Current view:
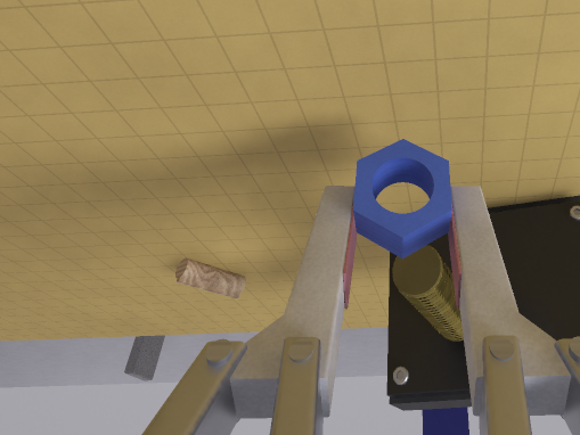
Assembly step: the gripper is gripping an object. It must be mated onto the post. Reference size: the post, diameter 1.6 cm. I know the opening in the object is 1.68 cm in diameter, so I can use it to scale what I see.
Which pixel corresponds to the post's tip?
x=416, y=268
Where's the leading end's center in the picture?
x=402, y=208
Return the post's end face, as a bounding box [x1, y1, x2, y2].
[393, 244, 440, 294]
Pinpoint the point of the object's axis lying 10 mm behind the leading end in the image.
x=402, y=191
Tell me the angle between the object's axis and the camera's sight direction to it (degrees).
27
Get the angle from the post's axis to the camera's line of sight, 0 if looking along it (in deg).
25
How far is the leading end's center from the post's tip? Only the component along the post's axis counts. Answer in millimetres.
14 mm
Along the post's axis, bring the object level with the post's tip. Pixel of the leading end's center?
x=416, y=228
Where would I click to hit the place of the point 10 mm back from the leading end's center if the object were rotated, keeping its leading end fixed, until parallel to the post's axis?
x=391, y=192
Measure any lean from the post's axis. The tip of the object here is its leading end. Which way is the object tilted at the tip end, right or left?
Left
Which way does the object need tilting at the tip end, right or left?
Right
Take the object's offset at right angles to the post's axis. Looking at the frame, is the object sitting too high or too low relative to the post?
Too high
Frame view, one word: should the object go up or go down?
down
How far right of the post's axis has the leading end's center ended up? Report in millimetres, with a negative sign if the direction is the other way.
0
